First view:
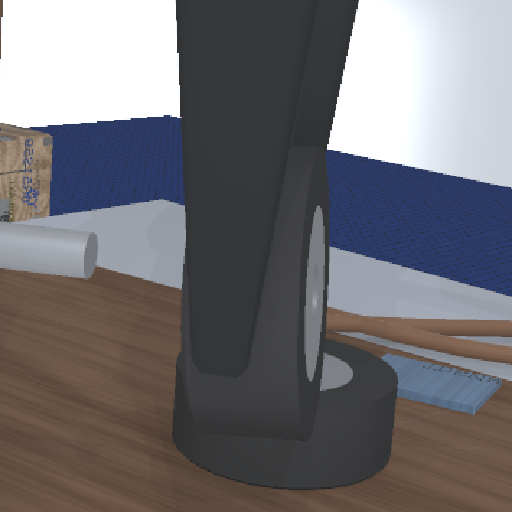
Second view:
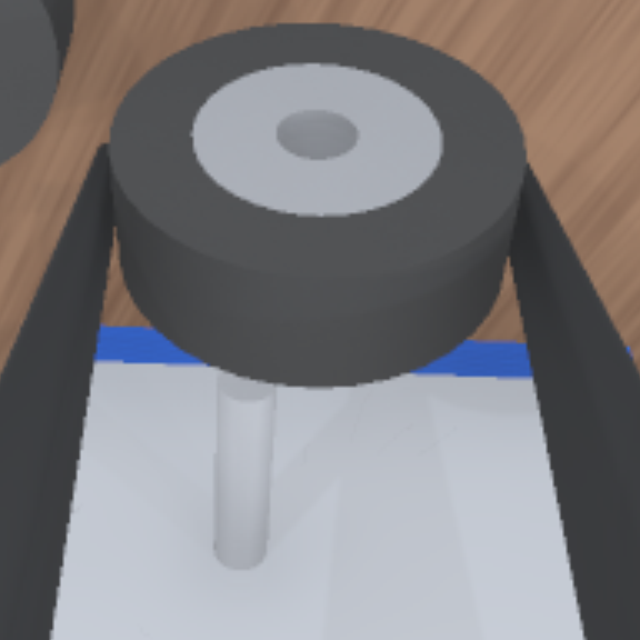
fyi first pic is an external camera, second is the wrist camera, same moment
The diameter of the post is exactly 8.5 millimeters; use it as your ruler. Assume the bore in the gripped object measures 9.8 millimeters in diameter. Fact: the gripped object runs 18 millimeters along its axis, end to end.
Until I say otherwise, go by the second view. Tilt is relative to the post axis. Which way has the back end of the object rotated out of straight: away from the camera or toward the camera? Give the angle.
Toward the camera, 4°
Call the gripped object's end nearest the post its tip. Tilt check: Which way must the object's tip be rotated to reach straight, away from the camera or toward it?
The tip must be rotated 4° toward the camera.
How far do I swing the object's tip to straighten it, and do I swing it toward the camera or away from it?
4°, toward the camera
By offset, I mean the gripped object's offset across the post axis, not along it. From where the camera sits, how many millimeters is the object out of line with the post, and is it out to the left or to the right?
7.5 mm, to the right
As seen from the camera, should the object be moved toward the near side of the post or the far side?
near
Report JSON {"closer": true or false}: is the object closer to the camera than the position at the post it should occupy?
{"closer": false}
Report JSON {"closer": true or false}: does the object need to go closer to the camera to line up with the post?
{"closer": true}
